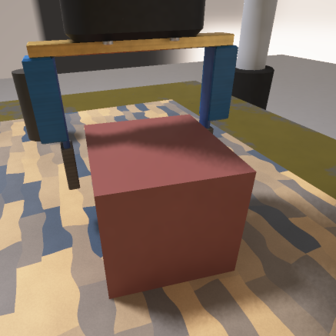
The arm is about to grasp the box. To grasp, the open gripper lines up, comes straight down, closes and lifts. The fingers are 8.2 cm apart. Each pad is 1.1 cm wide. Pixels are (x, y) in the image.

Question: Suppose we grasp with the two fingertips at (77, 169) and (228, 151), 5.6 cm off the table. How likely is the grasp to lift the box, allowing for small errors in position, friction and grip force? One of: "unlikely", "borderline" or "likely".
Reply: likely
